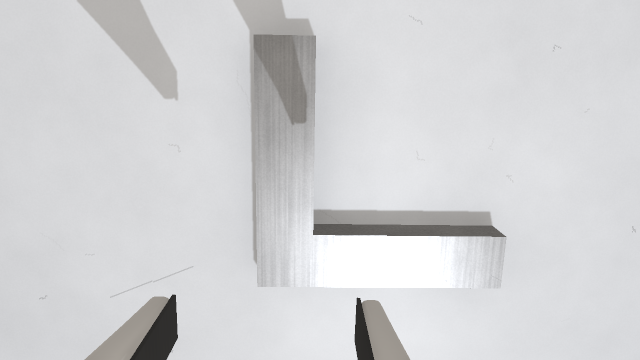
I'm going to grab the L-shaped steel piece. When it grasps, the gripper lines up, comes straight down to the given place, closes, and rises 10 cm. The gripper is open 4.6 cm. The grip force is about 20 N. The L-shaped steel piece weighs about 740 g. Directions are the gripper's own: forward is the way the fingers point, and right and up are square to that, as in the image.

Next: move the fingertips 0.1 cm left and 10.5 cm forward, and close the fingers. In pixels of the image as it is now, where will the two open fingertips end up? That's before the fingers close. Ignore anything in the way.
(239, 204) and (332, 206)

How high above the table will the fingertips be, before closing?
0.6 cm

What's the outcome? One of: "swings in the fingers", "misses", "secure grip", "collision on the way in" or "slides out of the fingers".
secure grip
